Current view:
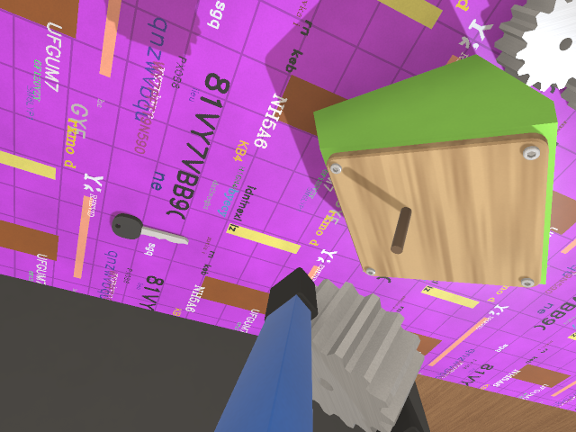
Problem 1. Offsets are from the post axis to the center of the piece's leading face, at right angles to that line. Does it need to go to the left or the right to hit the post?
right
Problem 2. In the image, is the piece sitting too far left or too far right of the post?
Left
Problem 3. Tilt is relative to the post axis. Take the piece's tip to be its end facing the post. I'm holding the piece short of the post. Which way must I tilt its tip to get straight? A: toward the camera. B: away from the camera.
A
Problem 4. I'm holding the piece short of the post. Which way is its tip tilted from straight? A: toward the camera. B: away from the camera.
B
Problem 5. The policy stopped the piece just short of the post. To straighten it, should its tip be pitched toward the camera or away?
Its tip should be pitched toward the camera.
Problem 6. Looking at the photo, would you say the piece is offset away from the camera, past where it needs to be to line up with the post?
No
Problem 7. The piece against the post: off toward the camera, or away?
toward the camera
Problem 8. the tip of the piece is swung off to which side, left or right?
right
